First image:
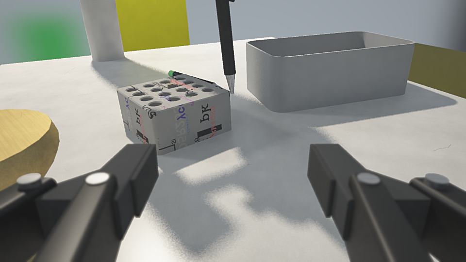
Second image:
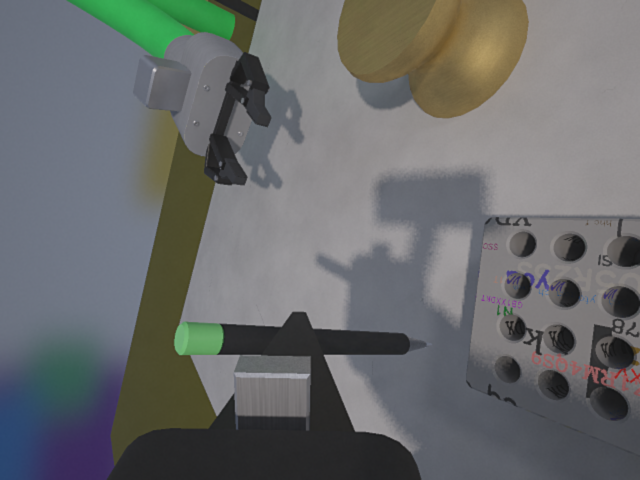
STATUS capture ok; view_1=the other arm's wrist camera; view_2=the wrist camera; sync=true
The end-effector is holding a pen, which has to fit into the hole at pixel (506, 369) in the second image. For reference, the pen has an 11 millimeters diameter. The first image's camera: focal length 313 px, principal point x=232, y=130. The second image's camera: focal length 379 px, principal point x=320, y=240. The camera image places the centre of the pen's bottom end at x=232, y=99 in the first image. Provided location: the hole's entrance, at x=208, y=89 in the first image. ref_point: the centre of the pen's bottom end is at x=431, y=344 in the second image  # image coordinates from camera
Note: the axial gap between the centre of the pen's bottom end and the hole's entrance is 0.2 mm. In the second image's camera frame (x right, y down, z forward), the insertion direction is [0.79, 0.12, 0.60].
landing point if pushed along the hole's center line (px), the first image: x=232, y=99
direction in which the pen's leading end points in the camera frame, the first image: [0.10, 0.88, 0.46]
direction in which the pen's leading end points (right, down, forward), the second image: [0.78, 0.18, 0.60]
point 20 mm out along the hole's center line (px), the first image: x=206, y=70

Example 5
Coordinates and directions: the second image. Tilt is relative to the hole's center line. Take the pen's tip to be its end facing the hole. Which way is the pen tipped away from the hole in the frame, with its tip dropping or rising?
dropping

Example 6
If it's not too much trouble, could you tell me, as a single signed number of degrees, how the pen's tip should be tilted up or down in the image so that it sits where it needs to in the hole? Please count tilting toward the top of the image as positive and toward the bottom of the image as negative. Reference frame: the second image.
+3°
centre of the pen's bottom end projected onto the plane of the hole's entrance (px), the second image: x=431, y=344

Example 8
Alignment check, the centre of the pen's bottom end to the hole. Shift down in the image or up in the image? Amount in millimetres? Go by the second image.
down, 16.0 mm

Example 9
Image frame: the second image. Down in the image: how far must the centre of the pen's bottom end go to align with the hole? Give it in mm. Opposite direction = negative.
16.0
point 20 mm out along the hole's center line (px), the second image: x=483, y=373

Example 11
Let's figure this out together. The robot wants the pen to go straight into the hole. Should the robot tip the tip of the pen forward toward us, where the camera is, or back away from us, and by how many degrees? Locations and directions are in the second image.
Forward toward us, 2 degrees.

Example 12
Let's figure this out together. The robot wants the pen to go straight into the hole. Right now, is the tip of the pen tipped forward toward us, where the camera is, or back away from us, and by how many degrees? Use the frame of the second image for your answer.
Back away from us, 2 degrees.

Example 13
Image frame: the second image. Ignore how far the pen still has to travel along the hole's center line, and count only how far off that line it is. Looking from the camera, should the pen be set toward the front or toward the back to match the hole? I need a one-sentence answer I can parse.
It should be set toward the front.

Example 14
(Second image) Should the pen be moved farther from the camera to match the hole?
No

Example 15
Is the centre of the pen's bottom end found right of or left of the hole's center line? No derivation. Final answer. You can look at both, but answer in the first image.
right

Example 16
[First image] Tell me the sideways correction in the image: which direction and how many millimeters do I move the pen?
Left, 23.6 mm
